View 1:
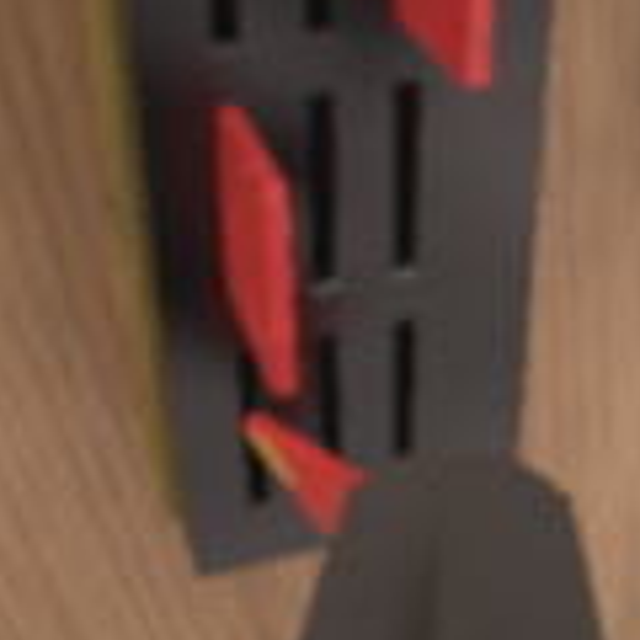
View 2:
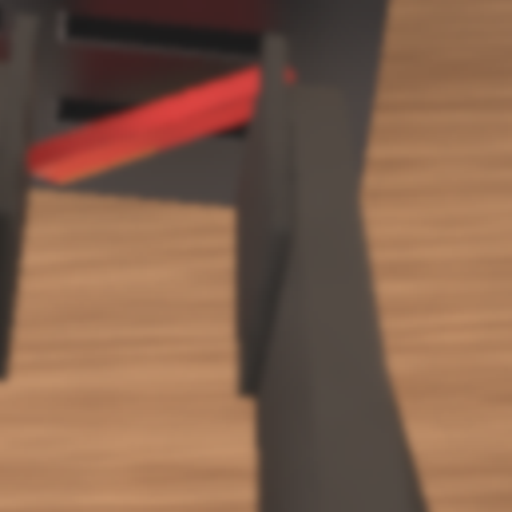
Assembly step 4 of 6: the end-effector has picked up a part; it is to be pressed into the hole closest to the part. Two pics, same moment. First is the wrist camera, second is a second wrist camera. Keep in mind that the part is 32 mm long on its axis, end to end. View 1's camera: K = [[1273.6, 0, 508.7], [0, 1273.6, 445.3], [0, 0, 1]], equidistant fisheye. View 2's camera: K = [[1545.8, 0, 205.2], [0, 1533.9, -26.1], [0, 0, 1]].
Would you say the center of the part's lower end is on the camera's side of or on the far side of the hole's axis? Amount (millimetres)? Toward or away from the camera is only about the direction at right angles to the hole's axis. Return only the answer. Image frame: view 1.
0.4 mm to the far side

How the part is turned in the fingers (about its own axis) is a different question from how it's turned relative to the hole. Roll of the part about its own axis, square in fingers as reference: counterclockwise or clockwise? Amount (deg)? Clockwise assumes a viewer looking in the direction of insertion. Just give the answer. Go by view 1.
23 degrees counterclockwise

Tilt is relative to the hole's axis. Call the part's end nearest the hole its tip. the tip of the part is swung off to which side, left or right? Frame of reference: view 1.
left

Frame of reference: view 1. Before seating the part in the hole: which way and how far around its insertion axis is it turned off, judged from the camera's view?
counterclockwise 25°

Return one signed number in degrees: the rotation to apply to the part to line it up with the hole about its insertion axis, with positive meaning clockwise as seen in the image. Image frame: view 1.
25
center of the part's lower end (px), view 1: [288, 472]
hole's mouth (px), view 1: [254, 433]
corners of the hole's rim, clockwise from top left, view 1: [236, 355], [259, 350], [272, 503], [251, 508]
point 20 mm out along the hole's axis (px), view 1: [299, 537]
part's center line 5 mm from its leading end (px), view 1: [316, 489]
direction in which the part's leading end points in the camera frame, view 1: [-0.77, -0.40, 0.49]
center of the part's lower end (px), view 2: [165, 136]
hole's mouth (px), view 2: [166, 121]
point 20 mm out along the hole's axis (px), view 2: [161, 200]
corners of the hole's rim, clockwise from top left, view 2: [57, 98], [277, 120], [274, 143], [55, 122]
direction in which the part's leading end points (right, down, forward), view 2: [-0.01, 0.16, 0.99]
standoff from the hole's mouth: 8.7 mm
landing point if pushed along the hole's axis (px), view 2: [167, 105]
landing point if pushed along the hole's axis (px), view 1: [269, 429]

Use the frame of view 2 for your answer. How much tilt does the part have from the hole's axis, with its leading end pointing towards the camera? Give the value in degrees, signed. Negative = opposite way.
-27

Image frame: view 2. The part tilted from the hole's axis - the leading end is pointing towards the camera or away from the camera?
away

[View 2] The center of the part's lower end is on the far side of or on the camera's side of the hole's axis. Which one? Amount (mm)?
1.9 mm to the camera's side

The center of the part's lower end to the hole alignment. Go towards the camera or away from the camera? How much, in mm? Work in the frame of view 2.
1.9 mm away
